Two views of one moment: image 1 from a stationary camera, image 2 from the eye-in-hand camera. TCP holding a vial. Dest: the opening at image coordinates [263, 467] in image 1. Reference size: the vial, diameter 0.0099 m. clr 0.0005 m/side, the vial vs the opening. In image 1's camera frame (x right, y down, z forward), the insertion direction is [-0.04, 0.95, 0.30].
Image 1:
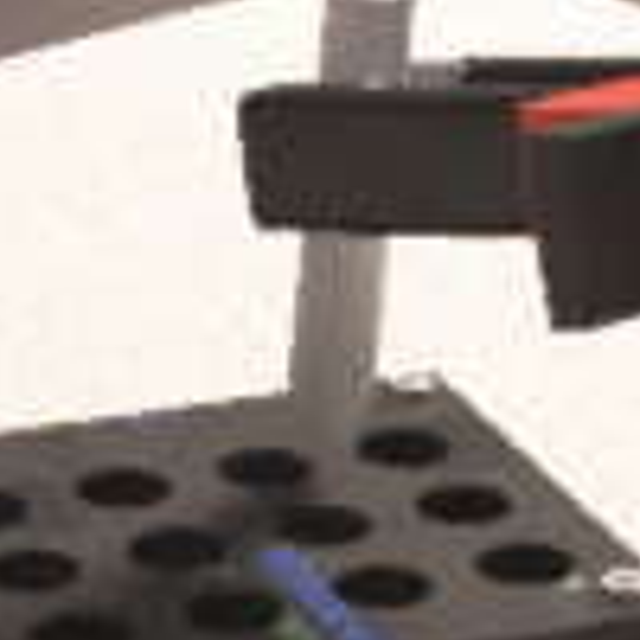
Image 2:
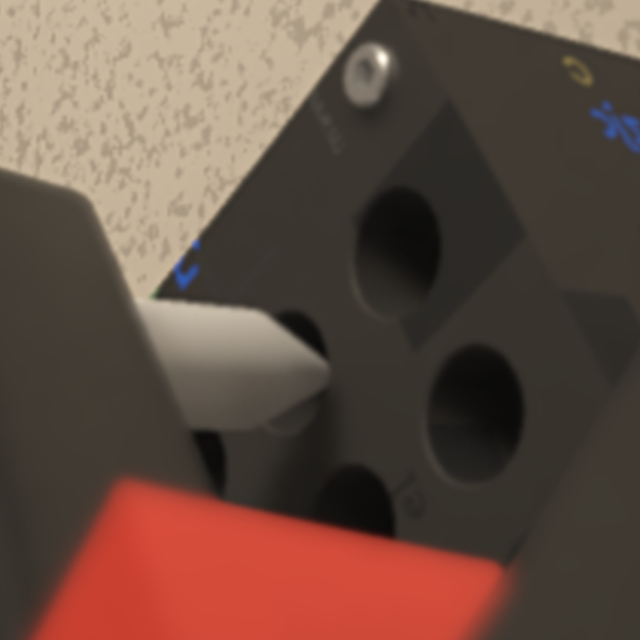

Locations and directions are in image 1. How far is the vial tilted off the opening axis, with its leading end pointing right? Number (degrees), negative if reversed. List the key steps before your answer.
Leading end at [323, 458]
50 mm back along its center line: [366, 34]
If it were straight, that would be at [334, 29]
The difference has a component of 32.5 px right
At about 9.32 px/mm, that's 32.5 / 9.32 = 3.5 mm
Its back end leans asin(3.5 / 50) = 4° that way, so its leading end points left
=> -4

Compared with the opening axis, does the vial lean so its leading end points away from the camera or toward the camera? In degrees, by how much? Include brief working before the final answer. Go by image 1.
If it were straight, the vial would be seen about 67° from end-on
It's seen about 65° from end-on
Its back end leans 67 - 65 = 2° toward the camera, so its leading end points away from the camera
=> 2° away
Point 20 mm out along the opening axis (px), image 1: [267, 299]
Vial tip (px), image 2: [319, 375]
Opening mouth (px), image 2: [286, 372]
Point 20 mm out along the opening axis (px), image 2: [104, 358]
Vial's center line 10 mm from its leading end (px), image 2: [235, 369]
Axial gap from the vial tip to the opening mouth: 2.0 mm
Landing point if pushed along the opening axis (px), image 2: [336, 376]
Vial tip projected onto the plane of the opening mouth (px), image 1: [322, 475]

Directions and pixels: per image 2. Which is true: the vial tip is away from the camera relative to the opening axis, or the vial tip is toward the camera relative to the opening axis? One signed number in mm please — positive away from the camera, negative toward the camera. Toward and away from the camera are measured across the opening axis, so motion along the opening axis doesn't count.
-6.9

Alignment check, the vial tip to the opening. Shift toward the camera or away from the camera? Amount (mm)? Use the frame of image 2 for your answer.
6.9 mm away
